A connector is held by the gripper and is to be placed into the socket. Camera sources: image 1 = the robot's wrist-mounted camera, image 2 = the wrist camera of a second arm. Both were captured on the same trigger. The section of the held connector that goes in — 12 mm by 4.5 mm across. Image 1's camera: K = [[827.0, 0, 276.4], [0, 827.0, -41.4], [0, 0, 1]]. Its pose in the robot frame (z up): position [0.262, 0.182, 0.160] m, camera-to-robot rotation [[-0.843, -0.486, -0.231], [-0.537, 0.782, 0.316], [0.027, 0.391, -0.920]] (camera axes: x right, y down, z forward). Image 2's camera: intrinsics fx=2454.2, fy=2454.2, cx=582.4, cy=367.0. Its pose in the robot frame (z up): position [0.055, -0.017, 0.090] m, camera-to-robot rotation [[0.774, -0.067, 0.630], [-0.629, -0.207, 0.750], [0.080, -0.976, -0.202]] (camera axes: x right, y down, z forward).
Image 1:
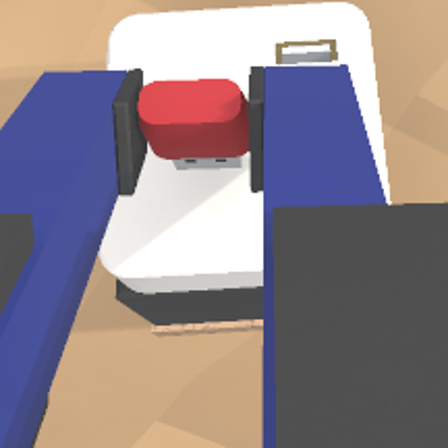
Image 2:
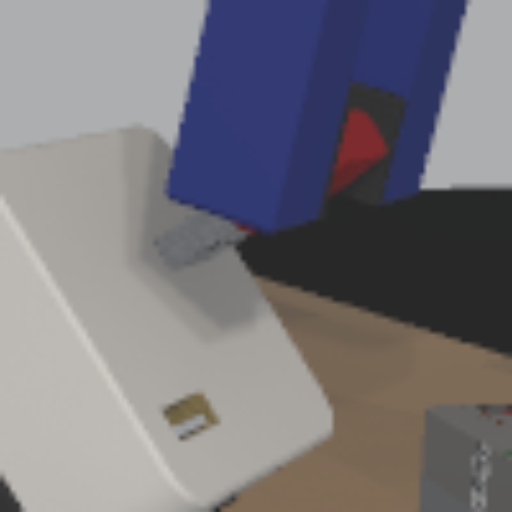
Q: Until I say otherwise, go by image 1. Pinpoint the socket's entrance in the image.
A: [306, 51]

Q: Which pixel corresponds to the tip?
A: [209, 157]

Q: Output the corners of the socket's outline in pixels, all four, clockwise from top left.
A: [274, 42], [336, 38], [338, 61], [275, 65]

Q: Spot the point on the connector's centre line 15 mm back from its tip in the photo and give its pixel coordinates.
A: [200, 131]

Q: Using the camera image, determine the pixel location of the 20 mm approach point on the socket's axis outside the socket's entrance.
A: [306, 7]

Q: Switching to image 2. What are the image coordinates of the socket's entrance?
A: [191, 415]

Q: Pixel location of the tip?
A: [180, 252]

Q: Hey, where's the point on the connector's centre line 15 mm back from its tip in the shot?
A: [267, 194]

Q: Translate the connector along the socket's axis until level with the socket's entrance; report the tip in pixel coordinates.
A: [171, 258]

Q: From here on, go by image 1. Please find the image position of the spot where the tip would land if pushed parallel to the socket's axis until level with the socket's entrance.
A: [210, 159]

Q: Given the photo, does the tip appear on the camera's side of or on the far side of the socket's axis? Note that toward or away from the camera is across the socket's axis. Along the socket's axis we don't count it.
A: camera's side

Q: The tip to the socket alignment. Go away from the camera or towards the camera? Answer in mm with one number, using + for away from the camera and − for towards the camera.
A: 19

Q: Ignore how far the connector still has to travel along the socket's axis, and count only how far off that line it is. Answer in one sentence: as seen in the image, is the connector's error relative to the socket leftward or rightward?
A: Its error is leftward.

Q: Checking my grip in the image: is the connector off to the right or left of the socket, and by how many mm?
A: Left, 21 mm

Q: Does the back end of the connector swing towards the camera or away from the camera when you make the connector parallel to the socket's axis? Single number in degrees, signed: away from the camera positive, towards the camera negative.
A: 0
